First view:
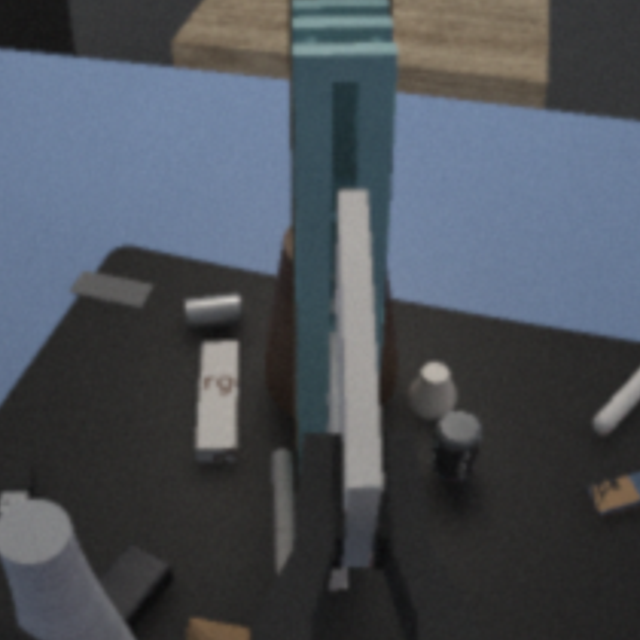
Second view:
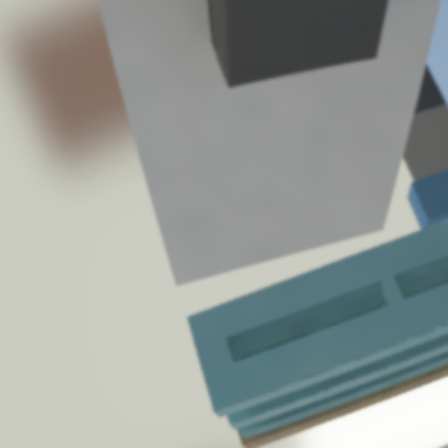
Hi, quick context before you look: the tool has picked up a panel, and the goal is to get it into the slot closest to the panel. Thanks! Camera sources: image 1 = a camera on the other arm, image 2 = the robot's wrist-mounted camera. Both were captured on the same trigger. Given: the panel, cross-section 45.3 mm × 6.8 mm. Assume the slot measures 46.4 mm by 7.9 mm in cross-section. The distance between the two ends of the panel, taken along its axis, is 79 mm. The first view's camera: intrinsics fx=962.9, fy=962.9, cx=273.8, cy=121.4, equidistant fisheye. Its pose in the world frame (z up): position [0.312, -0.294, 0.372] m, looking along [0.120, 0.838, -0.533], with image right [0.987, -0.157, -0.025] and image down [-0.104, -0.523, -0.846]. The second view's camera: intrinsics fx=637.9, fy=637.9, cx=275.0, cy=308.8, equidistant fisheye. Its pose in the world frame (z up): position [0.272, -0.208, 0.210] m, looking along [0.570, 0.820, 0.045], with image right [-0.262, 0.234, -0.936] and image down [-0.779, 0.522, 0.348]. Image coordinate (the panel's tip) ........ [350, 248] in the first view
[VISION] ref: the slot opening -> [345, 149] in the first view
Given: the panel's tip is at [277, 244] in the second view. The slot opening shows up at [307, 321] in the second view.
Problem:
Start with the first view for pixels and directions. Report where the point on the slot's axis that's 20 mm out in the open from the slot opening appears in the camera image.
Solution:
[347, 189]

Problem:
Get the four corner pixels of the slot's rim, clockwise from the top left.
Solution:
[332, 83], [360, 82], [356, 210], [331, 211]

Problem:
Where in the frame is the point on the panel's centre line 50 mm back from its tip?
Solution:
[356, 415]

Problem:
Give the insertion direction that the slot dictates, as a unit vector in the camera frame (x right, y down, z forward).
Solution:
[0.02, -0.53, 0.85]

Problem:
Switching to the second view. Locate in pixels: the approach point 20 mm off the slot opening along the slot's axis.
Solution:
[296, 292]

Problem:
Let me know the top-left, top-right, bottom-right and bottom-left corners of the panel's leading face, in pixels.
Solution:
[168, 259], [371, 205], [383, 230], [176, 286]

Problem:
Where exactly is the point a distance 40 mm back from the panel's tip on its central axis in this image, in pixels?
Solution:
[278, 113]

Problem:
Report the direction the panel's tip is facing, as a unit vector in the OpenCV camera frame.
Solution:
[0.00, 0.43, 0.90]

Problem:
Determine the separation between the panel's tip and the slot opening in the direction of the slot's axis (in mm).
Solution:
46.3 mm

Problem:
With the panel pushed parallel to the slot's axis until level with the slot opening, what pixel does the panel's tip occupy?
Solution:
[307, 322]

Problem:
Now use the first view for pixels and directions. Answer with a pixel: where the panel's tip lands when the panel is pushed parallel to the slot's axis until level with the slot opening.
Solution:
[343, 149]

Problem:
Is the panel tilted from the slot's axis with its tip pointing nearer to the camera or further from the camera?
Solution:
nearer

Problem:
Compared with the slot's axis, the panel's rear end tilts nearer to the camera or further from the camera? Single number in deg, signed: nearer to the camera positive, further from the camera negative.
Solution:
-11

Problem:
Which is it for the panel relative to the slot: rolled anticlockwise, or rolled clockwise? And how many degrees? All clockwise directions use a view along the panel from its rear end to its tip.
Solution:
0°

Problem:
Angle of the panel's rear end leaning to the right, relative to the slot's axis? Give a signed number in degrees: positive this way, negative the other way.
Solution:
-1

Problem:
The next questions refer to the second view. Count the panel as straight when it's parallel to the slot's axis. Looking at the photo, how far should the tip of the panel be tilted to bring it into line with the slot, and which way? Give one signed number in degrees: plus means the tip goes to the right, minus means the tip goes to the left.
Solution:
11°
